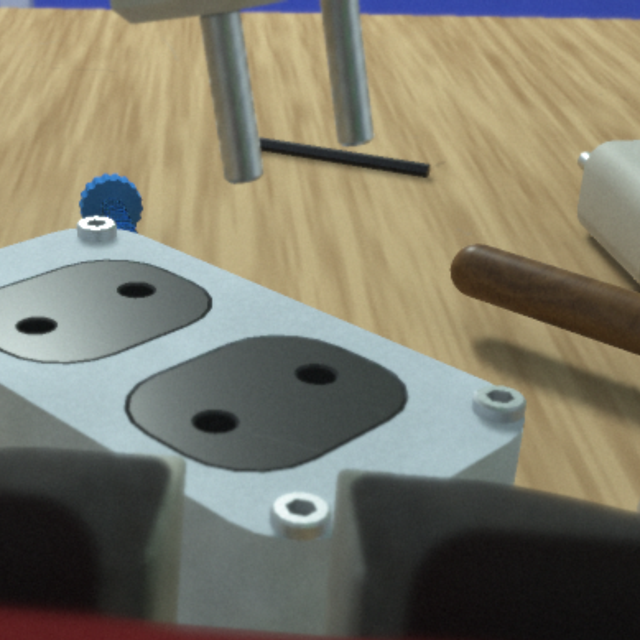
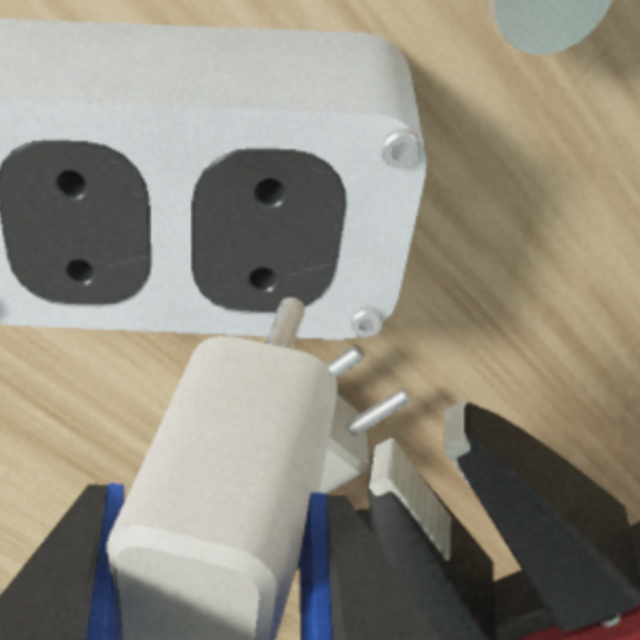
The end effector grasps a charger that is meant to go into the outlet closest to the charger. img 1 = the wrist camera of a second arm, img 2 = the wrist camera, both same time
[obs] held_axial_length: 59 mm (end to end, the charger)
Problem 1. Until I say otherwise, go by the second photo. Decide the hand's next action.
Tilt the charger's back end 14 degrees right, pivoting on its tip. Shift the charger 3.8 mm left and 0.6 mm toward the camera. Then guide it straight in.

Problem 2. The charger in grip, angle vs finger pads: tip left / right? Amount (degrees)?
right, 14 degrees
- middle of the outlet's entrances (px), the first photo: (267, 396)
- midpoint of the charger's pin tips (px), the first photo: (302, 161)
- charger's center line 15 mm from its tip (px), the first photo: (284, 27)
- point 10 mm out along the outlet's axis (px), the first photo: (271, 327)
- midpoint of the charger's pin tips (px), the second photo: (288, 352)
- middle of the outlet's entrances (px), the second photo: (266, 238)
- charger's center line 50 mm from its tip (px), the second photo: (205, 576)
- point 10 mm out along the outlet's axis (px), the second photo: (266, 269)
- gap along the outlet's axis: 32.7 mm
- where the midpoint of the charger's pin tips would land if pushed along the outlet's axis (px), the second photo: (286, 240)
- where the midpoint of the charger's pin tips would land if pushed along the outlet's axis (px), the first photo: (288, 408)
